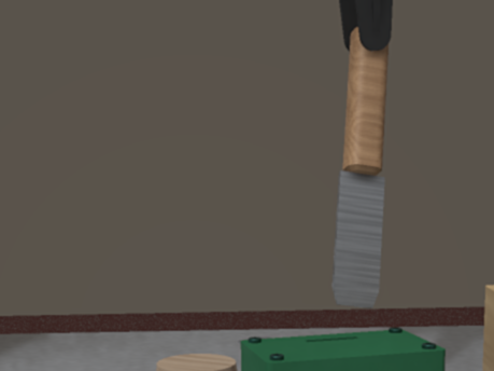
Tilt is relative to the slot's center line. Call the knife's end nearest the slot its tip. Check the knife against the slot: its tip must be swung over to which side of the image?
Right

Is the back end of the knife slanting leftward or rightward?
It slants rightward.

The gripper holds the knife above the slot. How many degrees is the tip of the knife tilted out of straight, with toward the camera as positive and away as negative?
+21°

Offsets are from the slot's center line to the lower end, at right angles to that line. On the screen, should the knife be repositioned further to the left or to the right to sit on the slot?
It should be repositioned further to the left.

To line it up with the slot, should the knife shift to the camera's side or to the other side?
the camera's side
